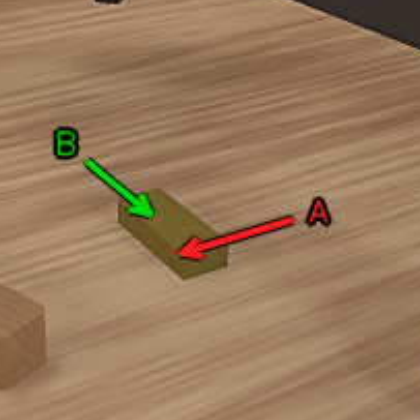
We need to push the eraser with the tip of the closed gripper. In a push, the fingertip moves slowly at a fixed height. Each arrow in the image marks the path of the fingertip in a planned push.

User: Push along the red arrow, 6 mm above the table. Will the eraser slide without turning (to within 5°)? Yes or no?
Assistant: No

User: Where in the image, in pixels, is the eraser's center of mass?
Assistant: (170, 231)

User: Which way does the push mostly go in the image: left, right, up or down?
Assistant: left
